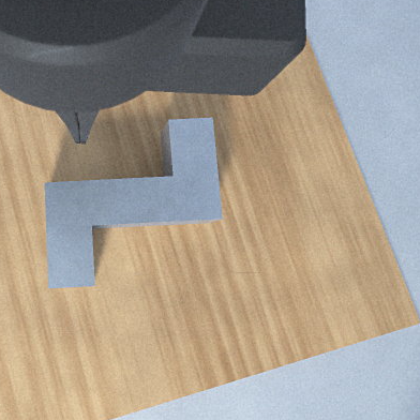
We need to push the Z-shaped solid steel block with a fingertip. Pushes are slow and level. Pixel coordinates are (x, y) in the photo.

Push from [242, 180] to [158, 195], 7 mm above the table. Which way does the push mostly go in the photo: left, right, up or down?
left

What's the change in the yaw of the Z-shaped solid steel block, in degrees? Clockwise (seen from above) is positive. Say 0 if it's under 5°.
0
